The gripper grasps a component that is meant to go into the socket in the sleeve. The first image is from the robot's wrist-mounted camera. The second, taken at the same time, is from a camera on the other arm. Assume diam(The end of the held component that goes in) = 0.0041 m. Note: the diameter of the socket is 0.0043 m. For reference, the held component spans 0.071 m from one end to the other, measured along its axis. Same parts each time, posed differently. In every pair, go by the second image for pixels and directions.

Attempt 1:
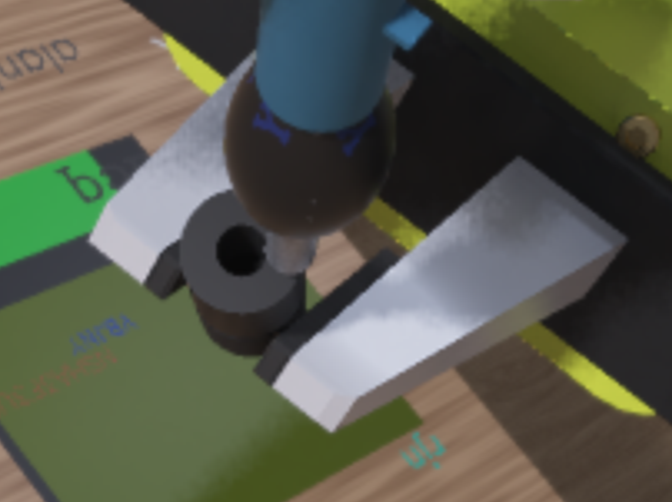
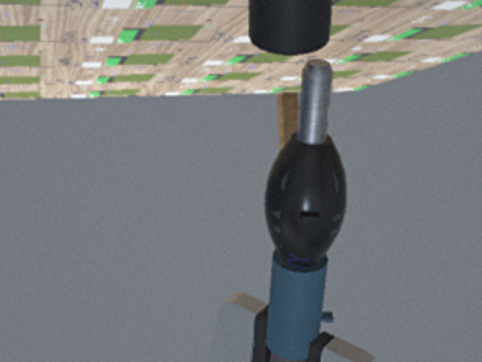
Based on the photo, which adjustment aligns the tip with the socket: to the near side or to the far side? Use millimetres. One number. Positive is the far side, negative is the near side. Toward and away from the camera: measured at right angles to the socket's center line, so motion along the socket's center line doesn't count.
1
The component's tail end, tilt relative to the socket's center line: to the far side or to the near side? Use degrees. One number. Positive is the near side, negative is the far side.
11
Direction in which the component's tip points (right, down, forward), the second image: [0.03, -0.88, -0.48]

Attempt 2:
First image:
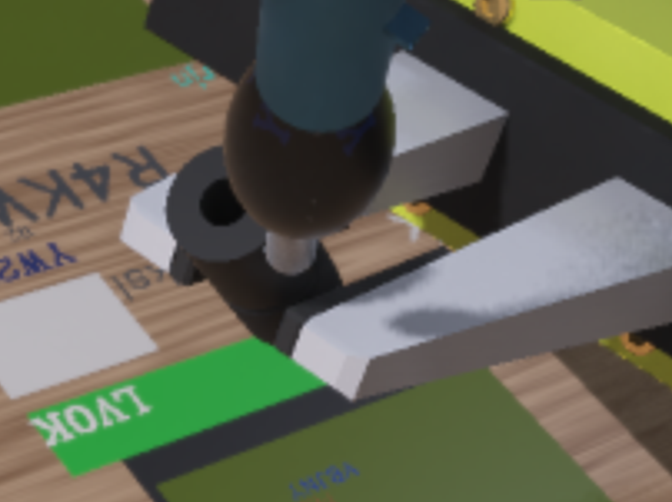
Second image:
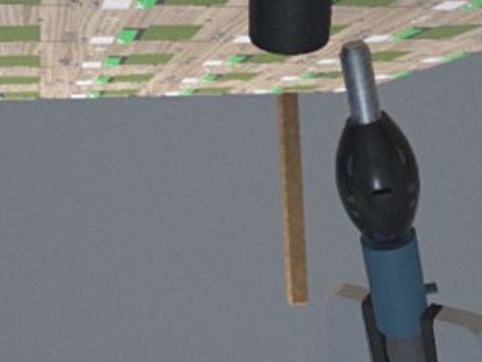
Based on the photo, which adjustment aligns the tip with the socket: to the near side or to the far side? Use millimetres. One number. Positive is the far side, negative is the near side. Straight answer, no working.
-2
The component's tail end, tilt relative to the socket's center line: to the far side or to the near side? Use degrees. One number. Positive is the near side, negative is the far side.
10
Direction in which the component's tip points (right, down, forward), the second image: [-0.25, -0.86, -0.45]

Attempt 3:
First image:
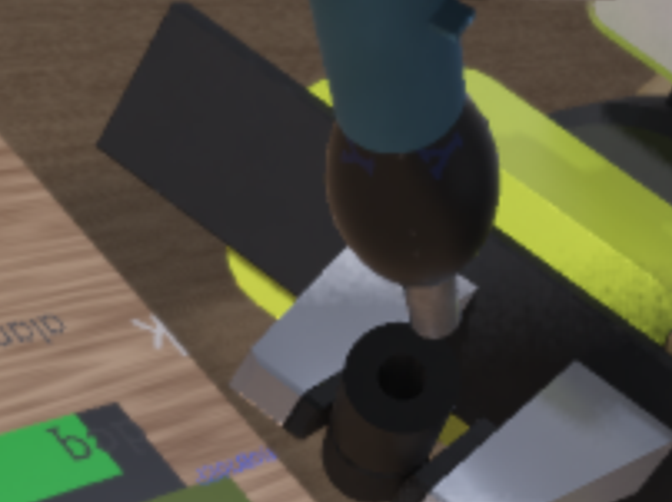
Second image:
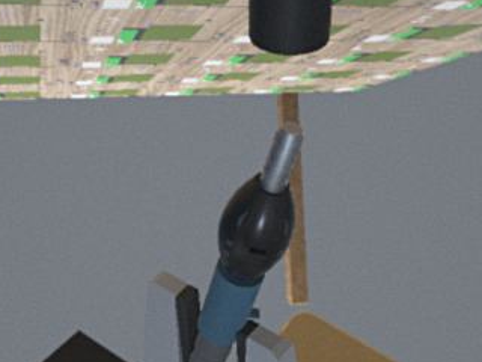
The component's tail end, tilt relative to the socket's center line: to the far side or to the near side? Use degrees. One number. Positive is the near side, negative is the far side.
-2
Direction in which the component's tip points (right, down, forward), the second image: [0.23, -0.72, -0.66]

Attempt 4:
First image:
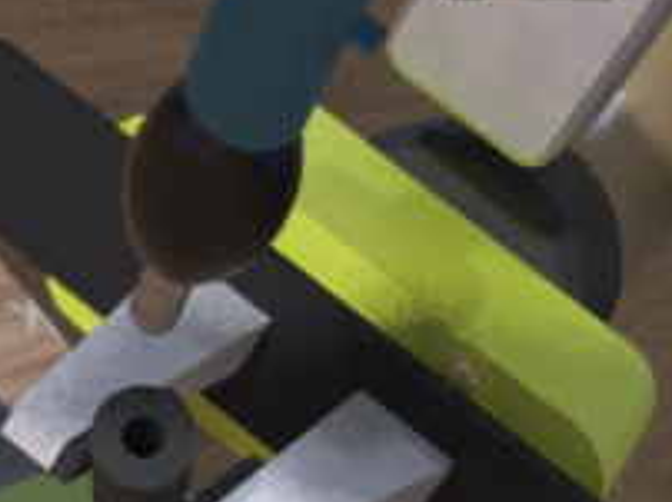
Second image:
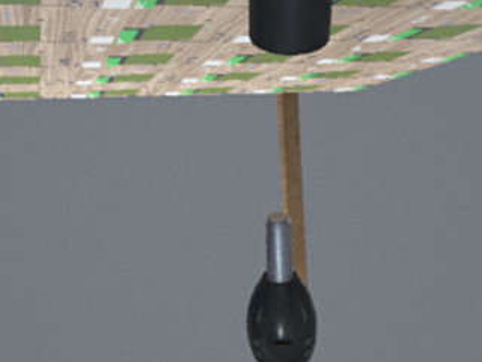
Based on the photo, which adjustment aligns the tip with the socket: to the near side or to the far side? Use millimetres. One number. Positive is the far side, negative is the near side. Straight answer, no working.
1
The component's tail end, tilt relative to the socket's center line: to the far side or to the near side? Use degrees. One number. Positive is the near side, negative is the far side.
13
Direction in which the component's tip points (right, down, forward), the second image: [-0.06, -0.90, -0.44]

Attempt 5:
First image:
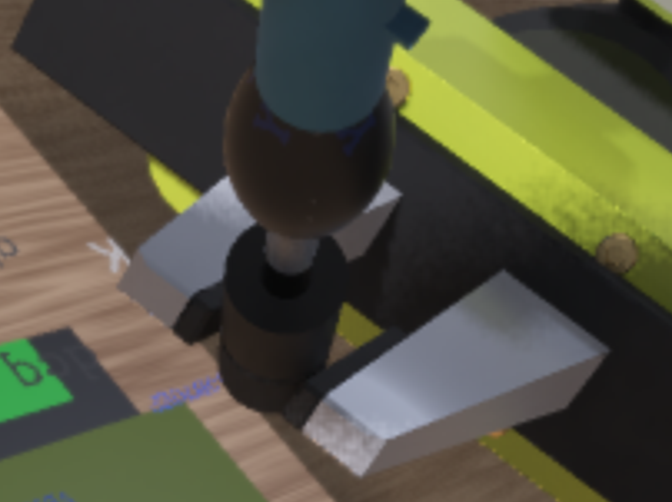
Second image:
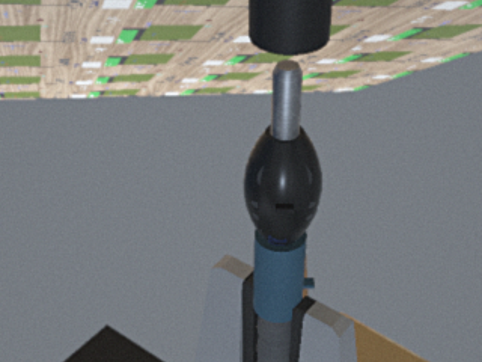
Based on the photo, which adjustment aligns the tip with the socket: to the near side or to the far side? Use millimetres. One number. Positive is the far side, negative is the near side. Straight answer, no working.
0
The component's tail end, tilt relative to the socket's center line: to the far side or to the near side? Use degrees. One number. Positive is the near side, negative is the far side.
0
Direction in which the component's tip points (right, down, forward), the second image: [-0.01, -0.77, -0.63]

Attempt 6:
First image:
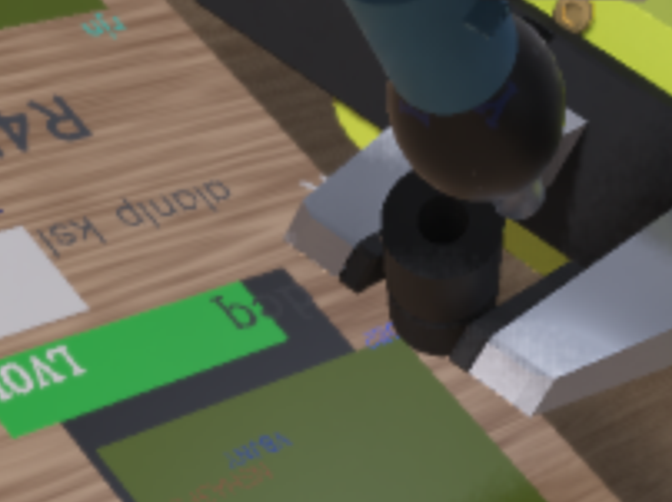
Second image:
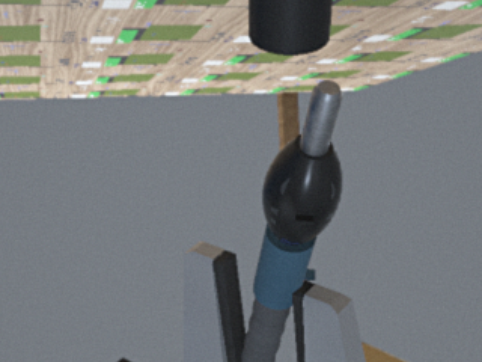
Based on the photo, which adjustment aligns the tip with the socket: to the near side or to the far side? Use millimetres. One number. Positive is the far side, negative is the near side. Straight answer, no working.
3
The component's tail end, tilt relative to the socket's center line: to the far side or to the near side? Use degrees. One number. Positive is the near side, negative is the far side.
-8
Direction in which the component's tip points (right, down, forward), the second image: [0.10, -0.66, -0.74]
